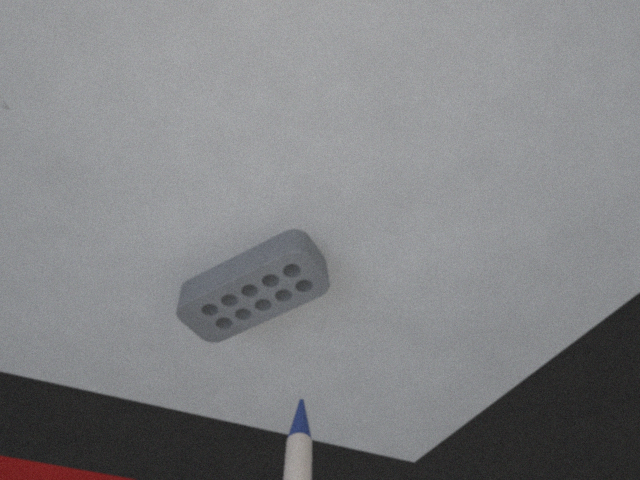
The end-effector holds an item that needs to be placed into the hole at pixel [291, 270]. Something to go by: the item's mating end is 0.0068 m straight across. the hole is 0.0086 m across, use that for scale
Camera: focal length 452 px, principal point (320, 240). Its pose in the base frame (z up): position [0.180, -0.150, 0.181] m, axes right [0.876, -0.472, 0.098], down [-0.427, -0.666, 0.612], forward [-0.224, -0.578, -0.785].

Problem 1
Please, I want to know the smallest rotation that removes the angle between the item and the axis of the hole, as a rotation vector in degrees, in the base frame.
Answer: [17, -3, 0]
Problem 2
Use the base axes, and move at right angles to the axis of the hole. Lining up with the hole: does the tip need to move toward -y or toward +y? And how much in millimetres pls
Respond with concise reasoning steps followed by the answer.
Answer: Move to the right ≈ -0.1 mm, along [0.89, -0.46, 0.00]
Move further from the camera ≈ 19.4 mm, along [-0.46, -0.89, 0.00]
y: -0.1 × -0.46 + 19.4 × -0.89 = -17.2 mm
Answer: 17.2 mm -y
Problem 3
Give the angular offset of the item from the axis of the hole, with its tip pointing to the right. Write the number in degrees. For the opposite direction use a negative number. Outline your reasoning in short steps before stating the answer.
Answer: Tip at (301, 400)
20 mm back along its center line: (298, 452)
If it were straight, that would be at (306, 464)
The difference has a component of 6.5 px to the left
At about 3.66 px/mm, that's 6.5 / 3.66 = 1.8 mm
Its tail end leans asin(1.8 / 20) = 5° that way, so its tip points to the right
Answer: 5
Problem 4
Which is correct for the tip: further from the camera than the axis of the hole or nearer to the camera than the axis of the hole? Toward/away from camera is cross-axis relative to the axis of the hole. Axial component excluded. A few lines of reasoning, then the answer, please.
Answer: Tip at (301, 400), hole at (291, 270)
Gap along the axis ≈ 82.7 mm
Pushed straight in, it lands at (289, 239)
Its miss has a component of 31.8 px nearer to the camera
Scale that way ≈ 1.64 px/mm
Offset = 31.8 / 1.64 = 19.4 mm
Answer: Nearer
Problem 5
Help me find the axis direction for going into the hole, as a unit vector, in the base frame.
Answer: [0.00, 0.00, -1.00]
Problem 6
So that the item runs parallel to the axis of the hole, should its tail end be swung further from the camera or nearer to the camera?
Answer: Further
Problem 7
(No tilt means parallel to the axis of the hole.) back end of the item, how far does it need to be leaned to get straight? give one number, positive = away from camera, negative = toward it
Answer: +16°
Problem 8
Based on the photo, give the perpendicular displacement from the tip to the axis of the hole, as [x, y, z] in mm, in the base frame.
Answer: [-9.0, -17.2, 0.0]
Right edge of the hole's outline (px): (300, 270)
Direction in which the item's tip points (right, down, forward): [0.00, -0.37, 0.93]
